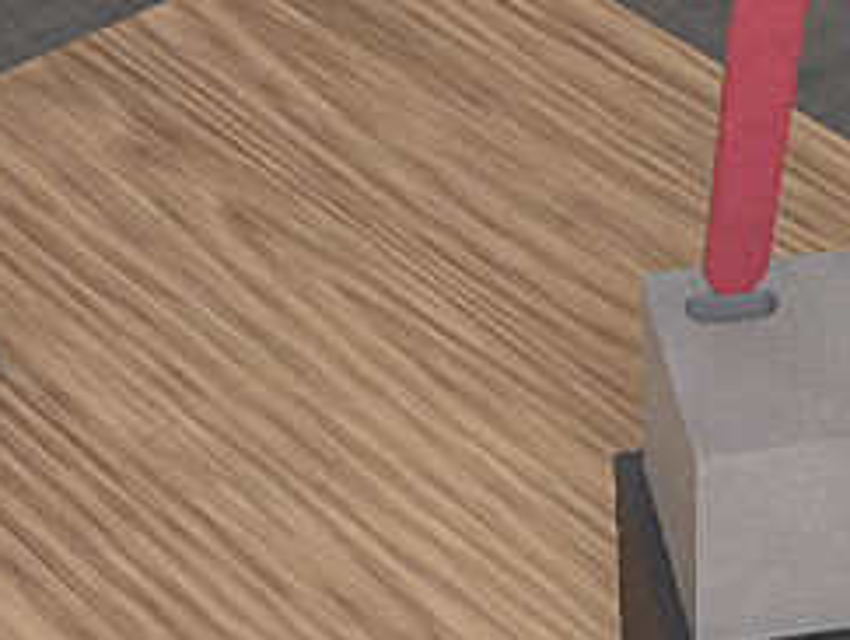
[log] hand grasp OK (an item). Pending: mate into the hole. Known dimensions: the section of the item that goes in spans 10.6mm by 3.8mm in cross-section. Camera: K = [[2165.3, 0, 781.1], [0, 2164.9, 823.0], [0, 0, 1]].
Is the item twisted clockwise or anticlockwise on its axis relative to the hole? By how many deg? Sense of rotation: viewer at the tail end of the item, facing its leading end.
4 deg anticlockwise
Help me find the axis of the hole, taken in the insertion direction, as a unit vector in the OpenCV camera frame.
[-0.03, 0.63, 0.78]
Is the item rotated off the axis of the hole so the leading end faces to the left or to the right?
left
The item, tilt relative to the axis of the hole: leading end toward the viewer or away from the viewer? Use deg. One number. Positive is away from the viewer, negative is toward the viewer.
5
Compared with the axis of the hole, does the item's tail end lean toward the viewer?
yes
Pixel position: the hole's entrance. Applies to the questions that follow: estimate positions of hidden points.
(731, 305)
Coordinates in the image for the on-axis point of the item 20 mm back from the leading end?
(745, 186)
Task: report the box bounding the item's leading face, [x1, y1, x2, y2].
[712, 282, 752, 296]
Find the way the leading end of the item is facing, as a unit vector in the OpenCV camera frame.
[-0.11, 0.55, 0.83]
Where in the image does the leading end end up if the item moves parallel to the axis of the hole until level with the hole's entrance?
(732, 303)
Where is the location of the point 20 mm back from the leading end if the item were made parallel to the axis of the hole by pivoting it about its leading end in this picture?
(734, 178)
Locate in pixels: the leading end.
(732, 289)
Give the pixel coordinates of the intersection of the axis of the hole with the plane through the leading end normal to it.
(731, 291)
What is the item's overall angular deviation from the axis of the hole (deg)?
7
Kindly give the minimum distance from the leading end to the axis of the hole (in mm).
0
